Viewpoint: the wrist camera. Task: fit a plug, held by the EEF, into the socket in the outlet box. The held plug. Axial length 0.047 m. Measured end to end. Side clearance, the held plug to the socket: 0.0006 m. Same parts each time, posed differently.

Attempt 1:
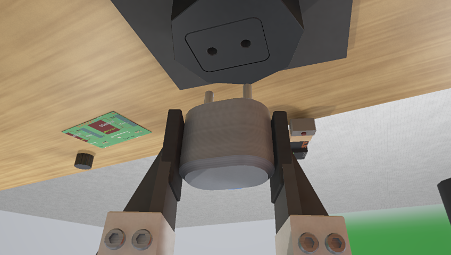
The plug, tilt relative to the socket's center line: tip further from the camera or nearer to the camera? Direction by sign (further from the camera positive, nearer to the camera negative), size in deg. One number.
+6
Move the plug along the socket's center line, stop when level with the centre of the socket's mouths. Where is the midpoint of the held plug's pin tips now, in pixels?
(227, 44)
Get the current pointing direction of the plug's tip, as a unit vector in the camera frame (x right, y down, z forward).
[0.02, -0.83, 0.56]
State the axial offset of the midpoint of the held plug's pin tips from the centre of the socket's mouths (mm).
29.6 mm

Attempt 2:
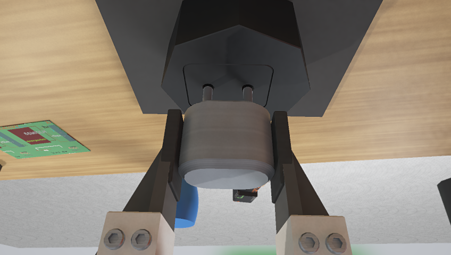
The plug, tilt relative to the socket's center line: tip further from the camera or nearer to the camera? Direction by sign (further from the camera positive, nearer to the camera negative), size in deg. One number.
0
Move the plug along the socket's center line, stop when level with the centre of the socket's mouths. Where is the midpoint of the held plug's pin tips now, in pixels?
(227, 88)
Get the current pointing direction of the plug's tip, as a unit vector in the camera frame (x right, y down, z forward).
[0.02, -0.84, 0.54]
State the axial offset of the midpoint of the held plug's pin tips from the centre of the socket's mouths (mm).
0.2 mm

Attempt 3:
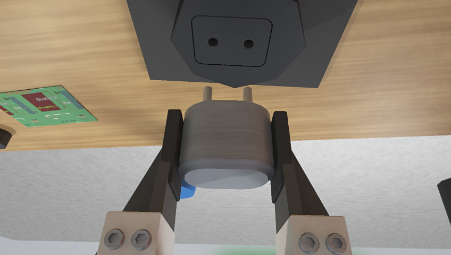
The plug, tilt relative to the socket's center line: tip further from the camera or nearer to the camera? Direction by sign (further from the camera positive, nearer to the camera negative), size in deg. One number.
0
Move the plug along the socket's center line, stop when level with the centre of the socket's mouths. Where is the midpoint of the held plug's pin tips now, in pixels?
(230, 46)
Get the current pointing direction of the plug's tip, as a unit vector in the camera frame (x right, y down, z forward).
[0.02, -0.84, 0.54]
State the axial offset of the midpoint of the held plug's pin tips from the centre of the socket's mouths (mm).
29.5 mm

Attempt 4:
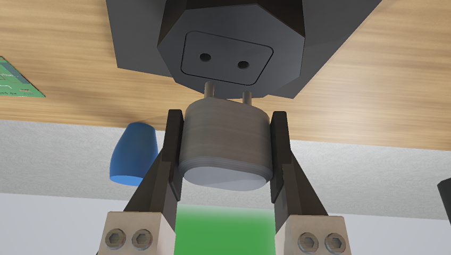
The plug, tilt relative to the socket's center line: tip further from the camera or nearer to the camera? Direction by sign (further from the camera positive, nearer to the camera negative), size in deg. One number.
+6
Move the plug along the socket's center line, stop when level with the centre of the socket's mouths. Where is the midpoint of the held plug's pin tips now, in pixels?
(229, 67)
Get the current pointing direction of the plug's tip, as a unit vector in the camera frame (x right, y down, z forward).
[0.03, -0.85, 0.53]
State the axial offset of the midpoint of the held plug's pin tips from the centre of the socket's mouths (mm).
12.4 mm

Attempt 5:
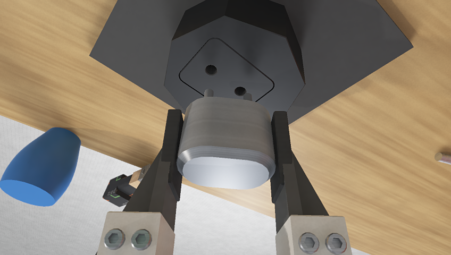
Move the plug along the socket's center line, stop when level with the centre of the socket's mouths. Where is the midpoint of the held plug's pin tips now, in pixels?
(229, 85)
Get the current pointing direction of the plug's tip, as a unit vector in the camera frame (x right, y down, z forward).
[0.03, -0.74, 0.67]
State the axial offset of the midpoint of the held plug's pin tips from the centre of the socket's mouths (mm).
6.4 mm

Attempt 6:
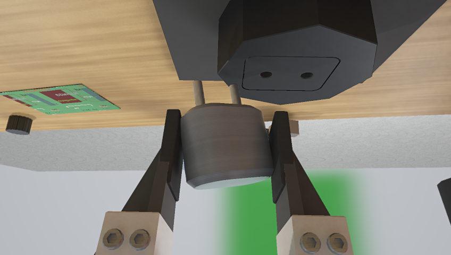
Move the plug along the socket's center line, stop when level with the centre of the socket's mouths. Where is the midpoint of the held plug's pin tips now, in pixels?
(216, 75)
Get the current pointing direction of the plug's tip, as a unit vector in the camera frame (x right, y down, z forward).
[-0.16, -0.93, 0.32]
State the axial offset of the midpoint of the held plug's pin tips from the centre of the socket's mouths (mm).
4.4 mm

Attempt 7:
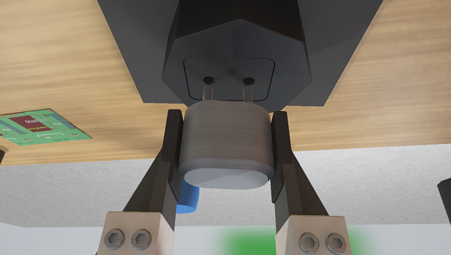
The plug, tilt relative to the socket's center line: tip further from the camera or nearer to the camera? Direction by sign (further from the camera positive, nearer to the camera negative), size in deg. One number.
+4
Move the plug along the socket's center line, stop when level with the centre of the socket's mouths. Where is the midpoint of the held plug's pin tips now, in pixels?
(227, 84)
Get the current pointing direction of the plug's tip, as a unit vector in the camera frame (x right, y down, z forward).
[0.02, -0.84, 0.54]
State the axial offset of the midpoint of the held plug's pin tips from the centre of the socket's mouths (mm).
2.4 mm

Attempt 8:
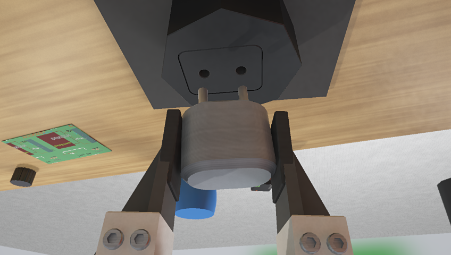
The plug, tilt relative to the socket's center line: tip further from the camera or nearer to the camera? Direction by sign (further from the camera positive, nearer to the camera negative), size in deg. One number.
0
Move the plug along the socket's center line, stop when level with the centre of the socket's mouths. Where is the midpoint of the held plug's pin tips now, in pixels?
(222, 69)
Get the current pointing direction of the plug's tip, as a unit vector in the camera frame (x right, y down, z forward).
[-0.06, -0.84, 0.54]
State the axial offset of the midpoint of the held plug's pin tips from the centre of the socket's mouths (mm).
12.5 mm
